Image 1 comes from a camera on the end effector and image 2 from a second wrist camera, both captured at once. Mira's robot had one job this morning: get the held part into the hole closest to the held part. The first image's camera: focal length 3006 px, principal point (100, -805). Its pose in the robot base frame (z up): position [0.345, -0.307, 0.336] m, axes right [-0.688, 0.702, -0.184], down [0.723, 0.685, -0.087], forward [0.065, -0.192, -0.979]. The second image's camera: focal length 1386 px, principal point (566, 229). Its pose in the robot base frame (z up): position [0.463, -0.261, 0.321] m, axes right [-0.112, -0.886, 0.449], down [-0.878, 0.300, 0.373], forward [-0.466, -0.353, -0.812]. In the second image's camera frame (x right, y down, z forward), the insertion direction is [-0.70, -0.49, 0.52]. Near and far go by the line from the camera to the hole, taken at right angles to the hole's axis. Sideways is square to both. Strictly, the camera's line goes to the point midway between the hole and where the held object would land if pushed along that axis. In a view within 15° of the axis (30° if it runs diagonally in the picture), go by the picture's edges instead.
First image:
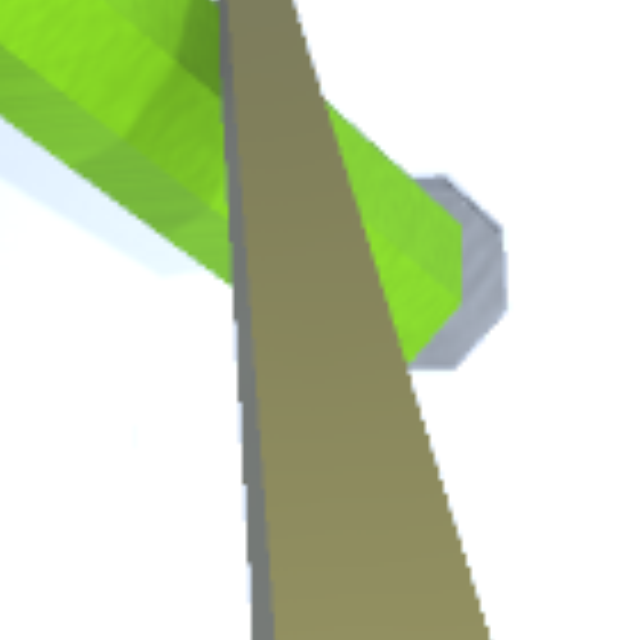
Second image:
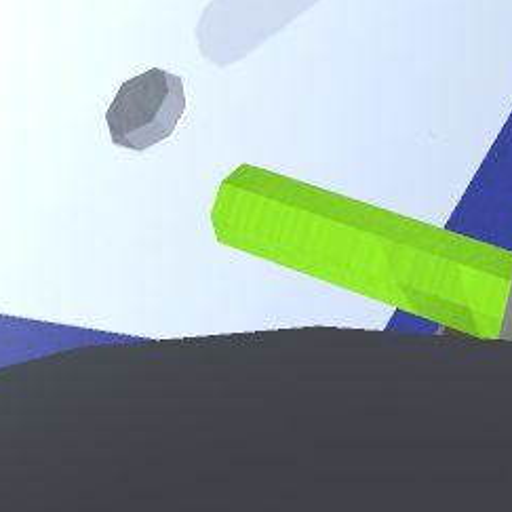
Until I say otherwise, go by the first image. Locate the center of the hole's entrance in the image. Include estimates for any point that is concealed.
(411, 270)
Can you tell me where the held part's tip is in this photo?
(375, 270)
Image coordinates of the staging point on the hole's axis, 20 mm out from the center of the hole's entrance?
(376, 216)
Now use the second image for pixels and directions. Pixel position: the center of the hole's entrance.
(148, 110)
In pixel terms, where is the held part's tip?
(240, 205)
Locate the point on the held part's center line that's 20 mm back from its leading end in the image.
(370, 250)
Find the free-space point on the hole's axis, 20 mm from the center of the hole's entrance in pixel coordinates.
(231, 178)
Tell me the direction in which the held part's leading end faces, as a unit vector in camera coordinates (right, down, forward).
[-0.87, -0.28, 0.41]
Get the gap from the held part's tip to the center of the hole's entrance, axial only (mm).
27.8
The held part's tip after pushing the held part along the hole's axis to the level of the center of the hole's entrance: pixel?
(122, 107)
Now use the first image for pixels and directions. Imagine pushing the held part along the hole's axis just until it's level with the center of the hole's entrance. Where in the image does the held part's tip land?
(425, 339)
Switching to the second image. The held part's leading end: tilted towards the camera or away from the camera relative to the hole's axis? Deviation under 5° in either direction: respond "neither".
neither
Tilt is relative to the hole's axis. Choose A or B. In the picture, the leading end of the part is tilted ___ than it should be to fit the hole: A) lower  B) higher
A
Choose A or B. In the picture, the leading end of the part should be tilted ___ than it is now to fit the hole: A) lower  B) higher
B
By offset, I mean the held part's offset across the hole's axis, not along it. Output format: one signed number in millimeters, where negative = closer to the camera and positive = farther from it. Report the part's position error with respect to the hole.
-3.9
